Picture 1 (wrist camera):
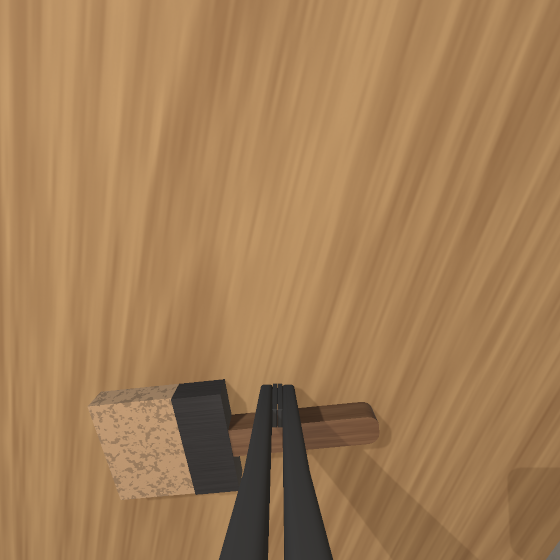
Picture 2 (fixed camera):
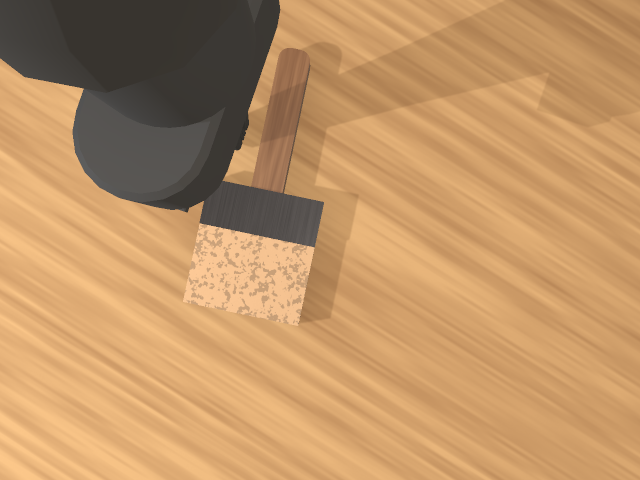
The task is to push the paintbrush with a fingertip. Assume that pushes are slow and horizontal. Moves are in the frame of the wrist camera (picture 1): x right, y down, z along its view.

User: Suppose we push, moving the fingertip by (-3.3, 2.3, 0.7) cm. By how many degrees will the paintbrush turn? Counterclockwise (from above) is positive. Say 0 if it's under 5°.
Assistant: 0

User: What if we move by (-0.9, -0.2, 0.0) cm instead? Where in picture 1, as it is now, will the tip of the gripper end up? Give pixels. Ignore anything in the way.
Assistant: (261, 387)

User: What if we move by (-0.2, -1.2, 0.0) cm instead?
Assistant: (273, 369)
